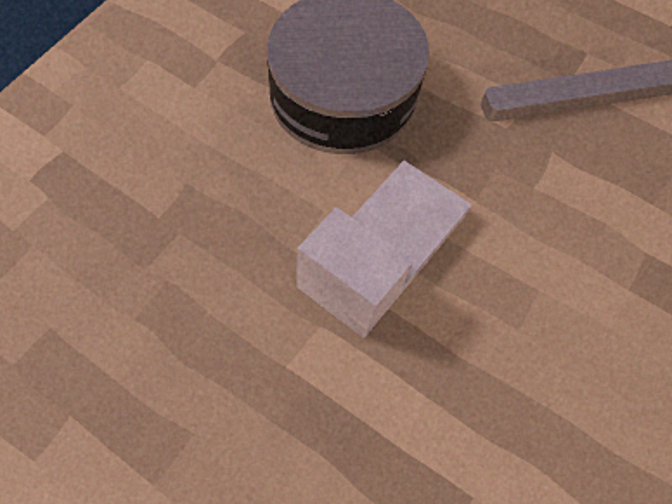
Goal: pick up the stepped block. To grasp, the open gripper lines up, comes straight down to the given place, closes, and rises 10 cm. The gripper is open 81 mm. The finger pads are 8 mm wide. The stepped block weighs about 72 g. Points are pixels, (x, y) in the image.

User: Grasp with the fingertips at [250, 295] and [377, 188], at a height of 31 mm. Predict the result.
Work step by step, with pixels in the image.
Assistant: Way in: clear.
The fingers overlap it by 12 mm from their tips.
Width at the pads: 26 mm
Once gripped, the pads press on it head-on.
Weight: about 72 g
Center of mass: [371, 255], 26 mm horizontally from the middle of where it's gripped
The pads can hold that.
Answer: It's held firmly, and lifts cleanly.
